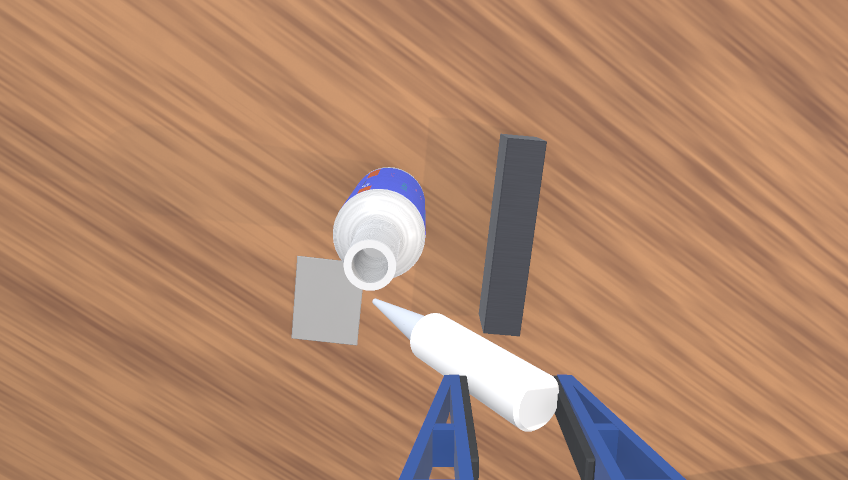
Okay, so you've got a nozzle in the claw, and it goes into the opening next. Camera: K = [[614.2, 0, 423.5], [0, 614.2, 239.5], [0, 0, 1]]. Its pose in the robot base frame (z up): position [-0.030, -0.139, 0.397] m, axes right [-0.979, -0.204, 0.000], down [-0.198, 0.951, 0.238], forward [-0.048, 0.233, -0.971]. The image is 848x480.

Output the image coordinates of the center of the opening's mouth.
[369, 265]

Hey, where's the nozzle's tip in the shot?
[375, 301]

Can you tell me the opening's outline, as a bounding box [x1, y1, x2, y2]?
[351, 247, 388, 283]

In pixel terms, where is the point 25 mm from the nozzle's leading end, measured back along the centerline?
[410, 323]

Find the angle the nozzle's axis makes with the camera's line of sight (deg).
33.8

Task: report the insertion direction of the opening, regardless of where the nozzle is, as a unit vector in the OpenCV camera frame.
[0.00, -0.24, 0.97]

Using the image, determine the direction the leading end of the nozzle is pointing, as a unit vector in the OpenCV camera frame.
[-0.54, -0.21, 0.82]

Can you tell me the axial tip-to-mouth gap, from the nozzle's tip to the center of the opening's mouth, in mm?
10.5

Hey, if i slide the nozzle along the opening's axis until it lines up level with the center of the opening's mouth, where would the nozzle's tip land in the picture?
[377, 292]

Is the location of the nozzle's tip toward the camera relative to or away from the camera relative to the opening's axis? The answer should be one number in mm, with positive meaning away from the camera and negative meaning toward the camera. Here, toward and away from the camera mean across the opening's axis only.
9.5

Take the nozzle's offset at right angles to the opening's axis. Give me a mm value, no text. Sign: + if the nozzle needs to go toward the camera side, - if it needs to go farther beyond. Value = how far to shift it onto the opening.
9.5

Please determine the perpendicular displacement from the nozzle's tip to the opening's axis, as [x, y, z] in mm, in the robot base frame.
[4.7, -9.8, 0.0]

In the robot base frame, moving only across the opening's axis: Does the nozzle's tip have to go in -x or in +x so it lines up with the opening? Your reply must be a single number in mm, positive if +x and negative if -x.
4.7

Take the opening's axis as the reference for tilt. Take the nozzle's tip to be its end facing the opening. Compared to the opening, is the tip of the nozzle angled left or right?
Left.

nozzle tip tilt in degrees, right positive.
-31.4

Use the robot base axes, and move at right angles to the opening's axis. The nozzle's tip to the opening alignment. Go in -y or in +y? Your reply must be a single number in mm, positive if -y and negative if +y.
9.8

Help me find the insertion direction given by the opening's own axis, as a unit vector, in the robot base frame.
[0.00, 0.00, -1.00]

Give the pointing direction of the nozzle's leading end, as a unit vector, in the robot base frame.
[0.53, 0.10, -0.84]
